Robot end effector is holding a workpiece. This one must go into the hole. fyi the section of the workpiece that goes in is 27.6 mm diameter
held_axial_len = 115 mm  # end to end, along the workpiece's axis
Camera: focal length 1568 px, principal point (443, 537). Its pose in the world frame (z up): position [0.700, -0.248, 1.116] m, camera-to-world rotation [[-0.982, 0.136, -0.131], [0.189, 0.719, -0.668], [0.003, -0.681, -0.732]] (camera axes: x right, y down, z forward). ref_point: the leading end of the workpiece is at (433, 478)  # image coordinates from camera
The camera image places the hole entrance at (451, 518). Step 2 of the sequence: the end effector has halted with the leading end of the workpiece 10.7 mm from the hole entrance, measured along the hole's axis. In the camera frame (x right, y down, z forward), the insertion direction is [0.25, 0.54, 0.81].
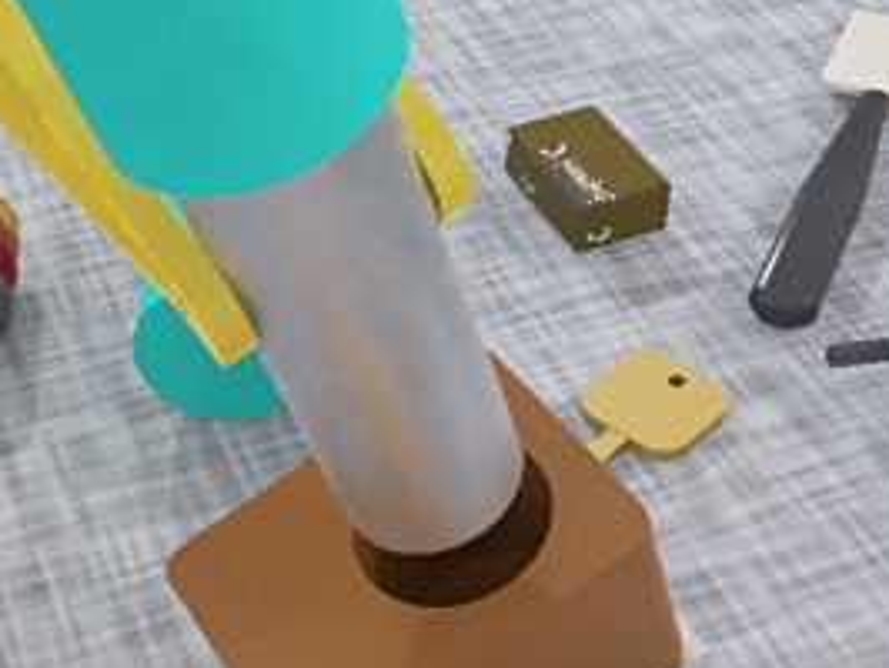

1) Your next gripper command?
It's lined up and straight, so push it straight in.

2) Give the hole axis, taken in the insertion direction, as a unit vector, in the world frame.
[-0.28, -0.11, -0.95]

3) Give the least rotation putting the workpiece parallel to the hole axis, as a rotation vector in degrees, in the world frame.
[0, 0, 0]

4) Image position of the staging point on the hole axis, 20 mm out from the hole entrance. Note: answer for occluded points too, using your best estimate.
(416, 441)

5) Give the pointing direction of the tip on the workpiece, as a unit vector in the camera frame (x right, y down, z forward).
[0.25, 0.54, 0.81]

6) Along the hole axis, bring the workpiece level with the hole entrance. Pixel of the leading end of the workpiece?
(451, 518)

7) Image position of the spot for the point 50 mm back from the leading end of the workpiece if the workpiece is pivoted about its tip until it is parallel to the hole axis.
(328, 247)

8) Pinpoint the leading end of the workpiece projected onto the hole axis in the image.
(433, 478)
